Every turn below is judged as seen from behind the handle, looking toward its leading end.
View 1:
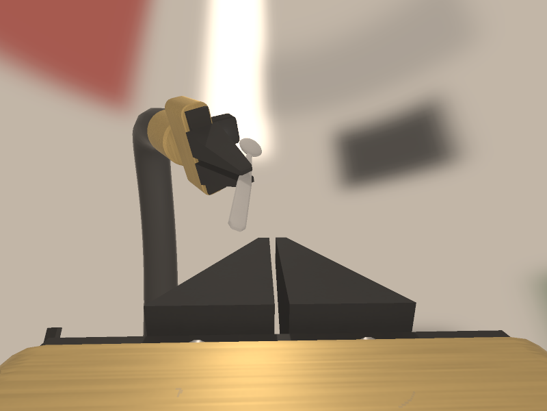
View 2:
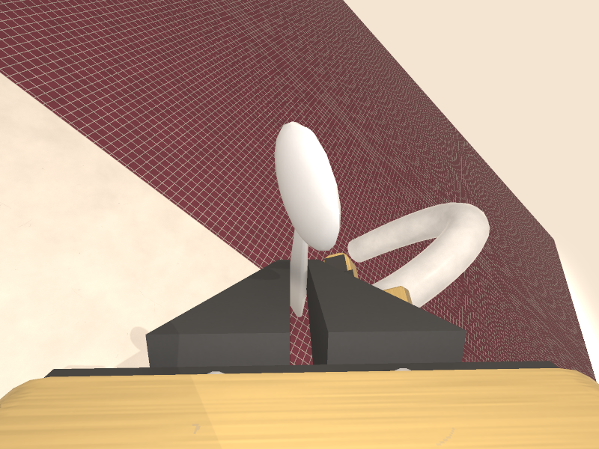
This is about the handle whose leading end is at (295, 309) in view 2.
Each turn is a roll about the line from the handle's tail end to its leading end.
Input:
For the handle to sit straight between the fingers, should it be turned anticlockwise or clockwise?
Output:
Clockwise

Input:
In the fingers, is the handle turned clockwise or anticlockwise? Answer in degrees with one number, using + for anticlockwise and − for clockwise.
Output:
31
